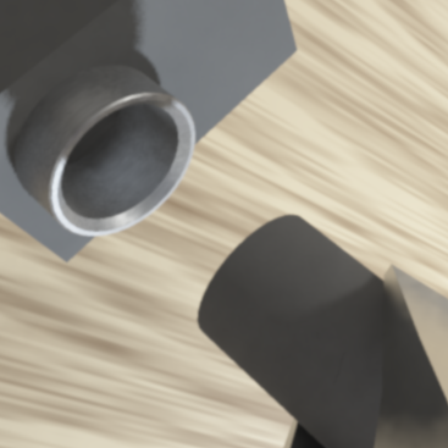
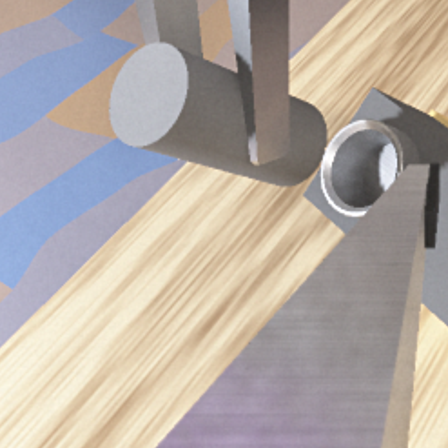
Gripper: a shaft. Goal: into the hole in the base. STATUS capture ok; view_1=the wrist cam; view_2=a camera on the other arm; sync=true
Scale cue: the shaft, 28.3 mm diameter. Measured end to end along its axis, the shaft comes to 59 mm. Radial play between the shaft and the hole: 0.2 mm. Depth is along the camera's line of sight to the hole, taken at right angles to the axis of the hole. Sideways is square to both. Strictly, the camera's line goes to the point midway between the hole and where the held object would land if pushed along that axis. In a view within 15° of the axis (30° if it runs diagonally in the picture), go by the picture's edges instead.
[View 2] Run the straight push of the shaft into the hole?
Yes. It's lined up and straight, so push it straight in.
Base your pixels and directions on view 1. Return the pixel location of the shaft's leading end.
(256, 275)
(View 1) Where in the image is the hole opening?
(130, 168)
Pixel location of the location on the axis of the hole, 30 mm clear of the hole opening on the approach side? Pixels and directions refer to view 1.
(225, 249)
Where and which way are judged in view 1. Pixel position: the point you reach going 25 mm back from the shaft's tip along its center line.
(354, 359)
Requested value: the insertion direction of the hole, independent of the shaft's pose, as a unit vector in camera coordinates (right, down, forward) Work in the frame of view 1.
[-0.75, -0.55, 0.35]
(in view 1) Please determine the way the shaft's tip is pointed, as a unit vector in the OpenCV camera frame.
[-0.75, -0.55, 0.35]
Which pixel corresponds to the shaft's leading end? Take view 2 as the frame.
(291, 143)
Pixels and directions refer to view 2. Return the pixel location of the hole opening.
(360, 167)
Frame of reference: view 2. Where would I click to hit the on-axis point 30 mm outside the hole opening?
(308, 149)
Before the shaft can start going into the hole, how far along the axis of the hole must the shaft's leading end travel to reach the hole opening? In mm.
38.6 mm
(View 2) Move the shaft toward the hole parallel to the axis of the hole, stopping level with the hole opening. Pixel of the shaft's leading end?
(360, 166)
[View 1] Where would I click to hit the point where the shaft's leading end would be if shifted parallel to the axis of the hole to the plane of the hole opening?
(129, 168)
